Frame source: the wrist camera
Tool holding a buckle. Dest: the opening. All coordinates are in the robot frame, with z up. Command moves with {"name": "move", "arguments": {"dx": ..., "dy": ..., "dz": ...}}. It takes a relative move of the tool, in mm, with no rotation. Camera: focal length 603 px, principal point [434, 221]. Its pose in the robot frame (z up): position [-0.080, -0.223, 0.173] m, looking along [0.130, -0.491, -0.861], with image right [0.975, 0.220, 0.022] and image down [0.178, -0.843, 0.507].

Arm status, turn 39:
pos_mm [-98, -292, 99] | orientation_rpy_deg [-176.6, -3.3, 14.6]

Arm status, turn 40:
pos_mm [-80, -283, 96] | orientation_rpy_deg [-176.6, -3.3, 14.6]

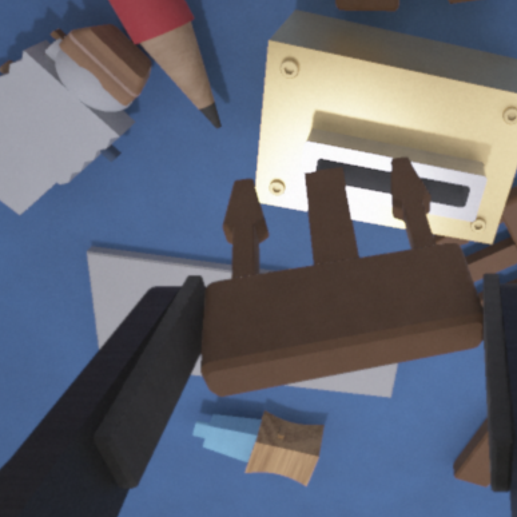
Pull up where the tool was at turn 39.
[-98, -292, 99]
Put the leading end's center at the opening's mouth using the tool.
{"name": "move", "arguments": {"dx": 15, "dy": -12, "dz": -27}}
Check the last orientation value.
[-176.6, -3.3, 14.6]
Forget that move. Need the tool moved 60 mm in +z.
{"name": "move", "arguments": {"dx": 0, "dy": 0, "dz": 60}}
